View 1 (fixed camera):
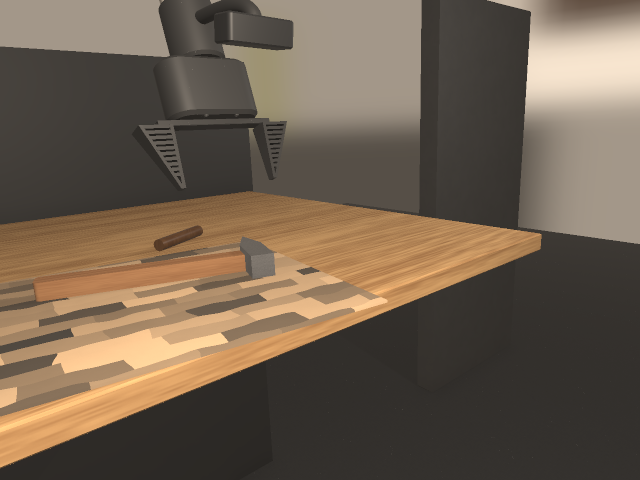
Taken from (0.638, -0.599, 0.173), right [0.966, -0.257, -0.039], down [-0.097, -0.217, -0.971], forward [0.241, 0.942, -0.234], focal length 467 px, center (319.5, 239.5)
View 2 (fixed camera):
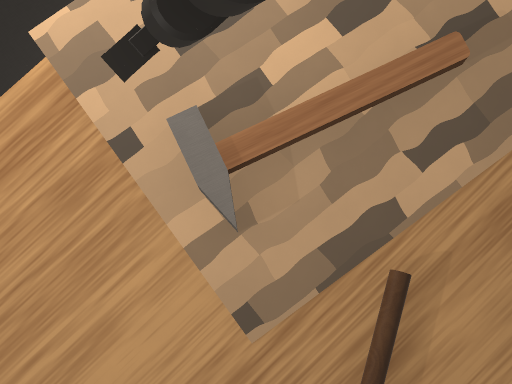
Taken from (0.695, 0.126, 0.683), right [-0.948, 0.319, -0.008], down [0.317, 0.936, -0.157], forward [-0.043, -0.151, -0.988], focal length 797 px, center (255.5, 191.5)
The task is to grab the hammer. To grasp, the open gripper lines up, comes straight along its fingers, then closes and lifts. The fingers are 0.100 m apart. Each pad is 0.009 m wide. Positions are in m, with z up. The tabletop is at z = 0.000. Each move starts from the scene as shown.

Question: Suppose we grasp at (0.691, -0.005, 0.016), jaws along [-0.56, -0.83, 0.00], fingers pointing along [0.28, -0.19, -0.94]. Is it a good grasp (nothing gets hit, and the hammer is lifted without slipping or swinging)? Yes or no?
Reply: No

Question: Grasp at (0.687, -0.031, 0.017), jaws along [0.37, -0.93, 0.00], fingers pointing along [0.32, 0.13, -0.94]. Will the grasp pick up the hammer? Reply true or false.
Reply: true

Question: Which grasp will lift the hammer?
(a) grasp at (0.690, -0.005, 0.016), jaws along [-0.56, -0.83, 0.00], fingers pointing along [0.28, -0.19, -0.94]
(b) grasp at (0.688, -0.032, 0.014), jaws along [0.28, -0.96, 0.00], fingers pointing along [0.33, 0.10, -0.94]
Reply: (b)
